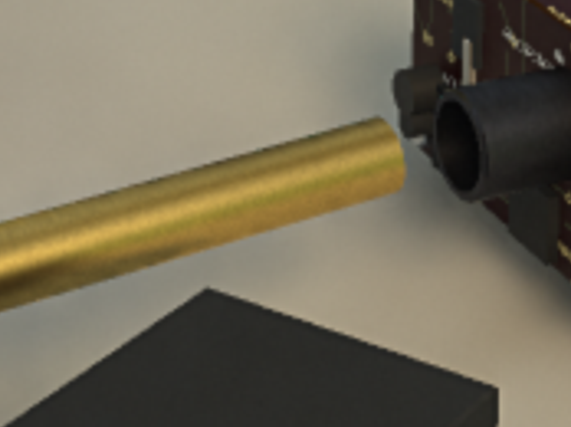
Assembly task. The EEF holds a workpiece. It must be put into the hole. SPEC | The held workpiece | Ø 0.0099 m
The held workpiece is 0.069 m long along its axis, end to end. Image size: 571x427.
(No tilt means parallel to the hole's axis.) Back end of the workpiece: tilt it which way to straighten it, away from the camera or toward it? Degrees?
Away from the camera, 3°

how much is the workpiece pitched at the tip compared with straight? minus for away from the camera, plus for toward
-3°

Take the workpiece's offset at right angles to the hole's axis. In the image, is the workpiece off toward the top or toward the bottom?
Top

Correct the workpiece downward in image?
Yes

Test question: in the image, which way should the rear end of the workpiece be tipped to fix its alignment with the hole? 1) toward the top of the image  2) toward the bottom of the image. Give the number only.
1

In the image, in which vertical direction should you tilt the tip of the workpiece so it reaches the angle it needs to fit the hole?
Down

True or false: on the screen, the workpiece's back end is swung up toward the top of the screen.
False
